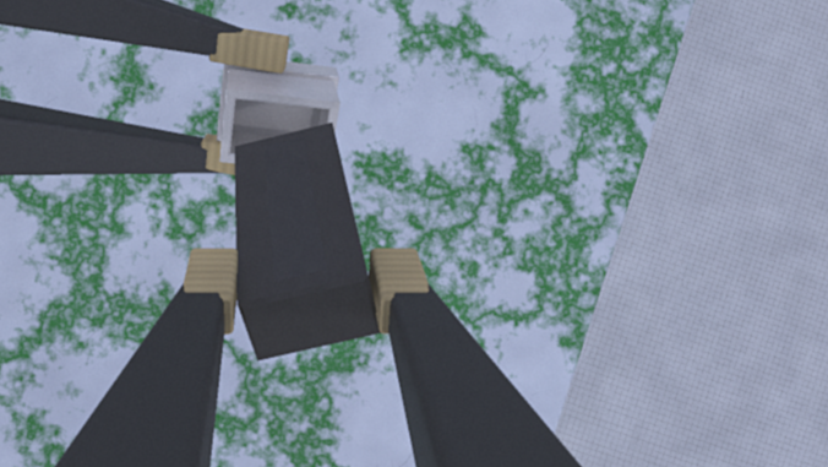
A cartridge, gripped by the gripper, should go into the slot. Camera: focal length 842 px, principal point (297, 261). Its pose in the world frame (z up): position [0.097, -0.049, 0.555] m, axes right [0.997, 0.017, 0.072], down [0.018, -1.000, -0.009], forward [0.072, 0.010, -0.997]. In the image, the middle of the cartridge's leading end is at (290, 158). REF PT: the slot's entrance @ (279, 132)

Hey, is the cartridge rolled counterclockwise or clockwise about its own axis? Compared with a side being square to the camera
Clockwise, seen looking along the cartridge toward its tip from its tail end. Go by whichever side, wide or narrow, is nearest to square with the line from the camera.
counterclockwise
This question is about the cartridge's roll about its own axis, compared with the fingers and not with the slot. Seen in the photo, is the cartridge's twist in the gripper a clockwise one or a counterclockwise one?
It's a counterclockwise twist.
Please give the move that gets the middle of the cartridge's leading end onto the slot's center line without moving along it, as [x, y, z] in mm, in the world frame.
[-1.7, -2.8, -1.5]
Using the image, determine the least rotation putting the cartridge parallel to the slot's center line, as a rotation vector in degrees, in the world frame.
[-6, -1, -1]
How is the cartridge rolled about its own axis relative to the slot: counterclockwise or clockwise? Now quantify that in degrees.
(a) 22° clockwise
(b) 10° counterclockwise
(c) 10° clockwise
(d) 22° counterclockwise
d
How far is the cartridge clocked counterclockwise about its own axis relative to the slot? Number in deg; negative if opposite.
+22
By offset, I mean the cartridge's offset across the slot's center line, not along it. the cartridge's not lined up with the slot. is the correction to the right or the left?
to the left
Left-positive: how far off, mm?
-2.1 mm
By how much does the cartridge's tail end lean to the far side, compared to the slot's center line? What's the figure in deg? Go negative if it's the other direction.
+6
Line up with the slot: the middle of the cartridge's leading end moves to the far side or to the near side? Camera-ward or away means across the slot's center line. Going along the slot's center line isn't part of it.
far side
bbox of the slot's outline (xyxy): [229, 99, 329, 164]
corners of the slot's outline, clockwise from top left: (235, 99), (329, 110), (321, 164), (229, 154)
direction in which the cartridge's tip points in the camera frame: [-0.07, -0.57, 0.82]
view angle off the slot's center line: 20°
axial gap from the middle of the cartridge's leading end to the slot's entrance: 27.9 mm
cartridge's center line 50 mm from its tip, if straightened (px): (301, 248)
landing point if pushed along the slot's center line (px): (285, 122)
